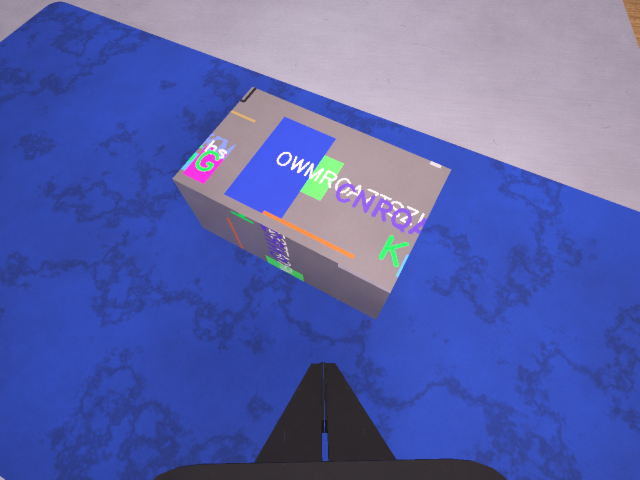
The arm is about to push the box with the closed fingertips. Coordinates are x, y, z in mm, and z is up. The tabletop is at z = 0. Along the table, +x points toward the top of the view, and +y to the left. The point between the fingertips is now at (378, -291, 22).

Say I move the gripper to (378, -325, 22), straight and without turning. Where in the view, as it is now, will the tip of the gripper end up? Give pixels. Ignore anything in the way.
(409, 367)

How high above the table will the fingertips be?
22 mm

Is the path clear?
Yes.
